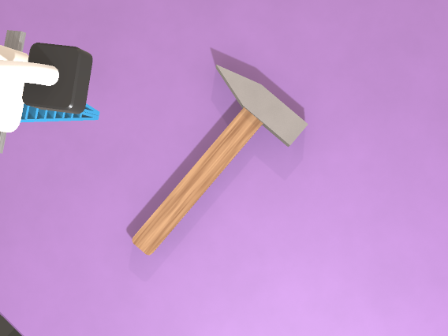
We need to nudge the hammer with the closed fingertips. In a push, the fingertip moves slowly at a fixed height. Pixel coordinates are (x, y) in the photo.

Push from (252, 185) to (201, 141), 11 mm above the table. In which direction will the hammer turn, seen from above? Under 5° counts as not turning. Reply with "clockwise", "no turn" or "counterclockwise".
clockwise
